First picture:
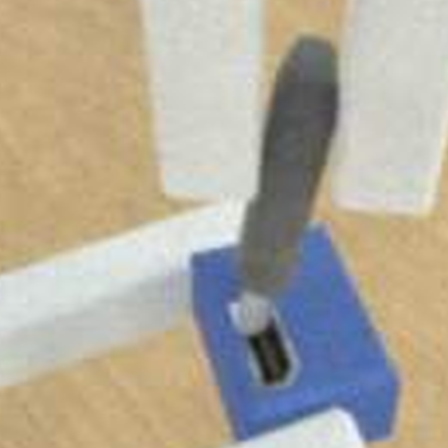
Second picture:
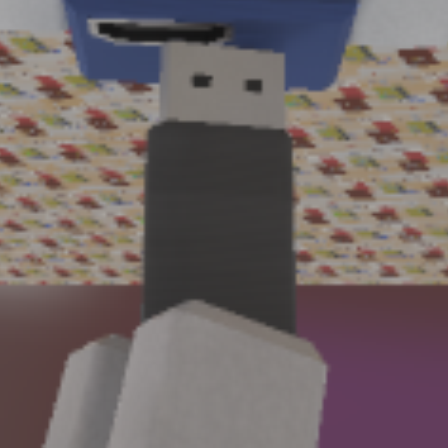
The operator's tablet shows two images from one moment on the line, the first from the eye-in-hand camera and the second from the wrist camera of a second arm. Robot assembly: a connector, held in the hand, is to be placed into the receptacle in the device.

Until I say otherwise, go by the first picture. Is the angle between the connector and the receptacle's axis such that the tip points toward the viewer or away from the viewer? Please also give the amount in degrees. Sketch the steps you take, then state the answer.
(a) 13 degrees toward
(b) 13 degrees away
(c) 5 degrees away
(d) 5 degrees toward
If it were straight, the connector would be seen about 39° from end-on
It's seen about 44° from end-on
Its rear end leans 44 - 39 = 5° away from the viewer, so its tip points toward the viewer
Answer: d
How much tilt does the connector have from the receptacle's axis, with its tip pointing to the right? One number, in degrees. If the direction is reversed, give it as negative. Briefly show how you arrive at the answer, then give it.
Tip at (254, 300)
30 mm back along its center line: (291, 153)
If it were straight, that would be at (257, 161)
The difference has a component of 33.6 px to the right
At about 7.06 px/mm, that's 33.6 / 7.06 = 4.8 mm
Its rear end leans asin(4.8 / 30) = 9° that way, so its tip points to the left
Answer: -9
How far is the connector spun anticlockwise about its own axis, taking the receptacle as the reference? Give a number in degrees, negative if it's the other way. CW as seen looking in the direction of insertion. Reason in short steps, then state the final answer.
Across its tip, its midline runs from (240, 298) to (268, 303)
Matched to the receptacle, that would run from (240, 302) to (267, 299)
So it's rolled about 22° clockwise
Answer: -22
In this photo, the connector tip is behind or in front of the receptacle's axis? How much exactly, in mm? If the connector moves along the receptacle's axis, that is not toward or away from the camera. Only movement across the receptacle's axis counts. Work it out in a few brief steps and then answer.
The first picture: tip at (254, 300), receptacle at (266, 342)
The second picture: tip at (220, 48), receptacle at (161, 33)
Let g be the gap along the axis, d the offset away from the first picture's camera, and s the offset to the right in the first picture
s ≈ -2.0 mm
In the first picture it looks 6.1 mm out along the axis: 0.6 g + 0.8 d + 0.01 s = 6.1
In the second picture it looks 1.4 mm out along the axis: 0.92 g + 0.11 d + 0.37 s = 1.4
Solving: g = 1.6 mm, d = 6.5 mm
Answer: 6.5 mm behind
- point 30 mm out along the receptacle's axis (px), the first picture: (271, 203)
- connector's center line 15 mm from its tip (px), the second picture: (219, 186)
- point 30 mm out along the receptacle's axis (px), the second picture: (146, 312)
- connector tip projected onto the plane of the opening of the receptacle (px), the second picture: (220, 36)
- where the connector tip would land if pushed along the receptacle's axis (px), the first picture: (254, 307)
